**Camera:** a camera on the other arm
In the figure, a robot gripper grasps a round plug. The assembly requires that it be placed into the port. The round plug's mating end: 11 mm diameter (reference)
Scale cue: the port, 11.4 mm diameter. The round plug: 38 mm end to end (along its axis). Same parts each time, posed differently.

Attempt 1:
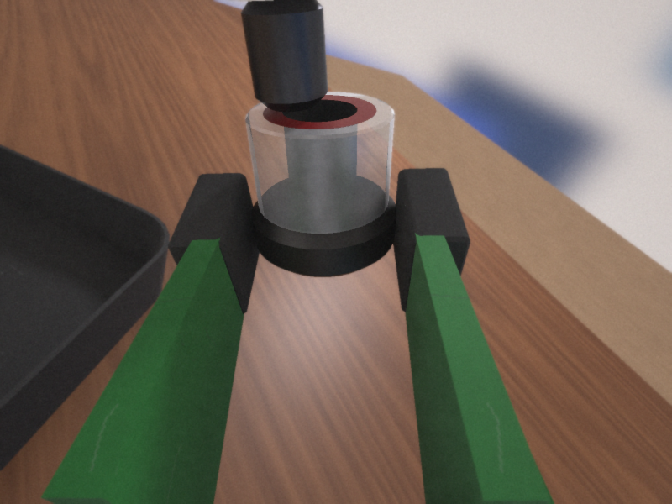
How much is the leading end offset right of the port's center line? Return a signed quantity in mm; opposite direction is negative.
-4.1
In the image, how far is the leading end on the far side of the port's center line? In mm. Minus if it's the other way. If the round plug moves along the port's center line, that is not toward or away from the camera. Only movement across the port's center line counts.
1.3

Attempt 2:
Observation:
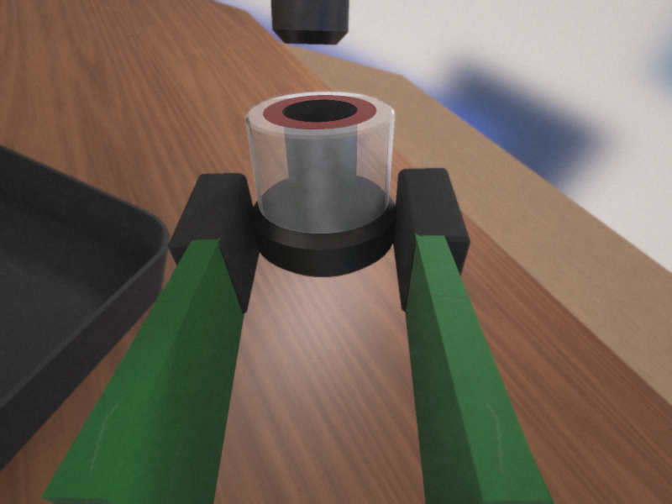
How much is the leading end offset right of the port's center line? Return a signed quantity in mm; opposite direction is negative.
-0.9
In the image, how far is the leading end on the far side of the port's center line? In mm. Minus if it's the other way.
3.8

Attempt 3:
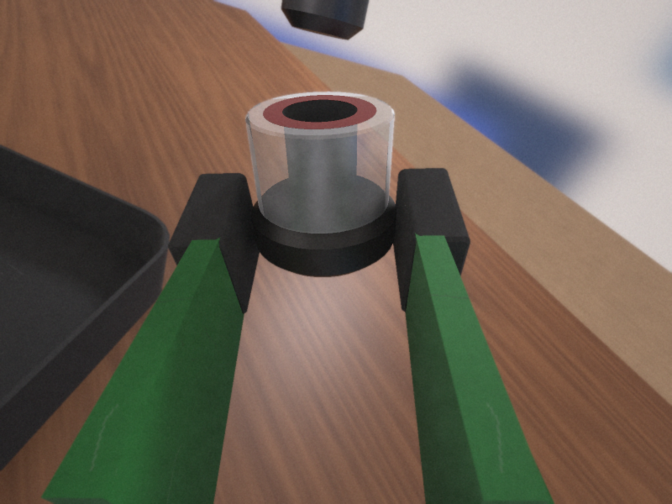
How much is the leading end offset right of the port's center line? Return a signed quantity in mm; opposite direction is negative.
0.5
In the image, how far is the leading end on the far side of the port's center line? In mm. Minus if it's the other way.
-1.4
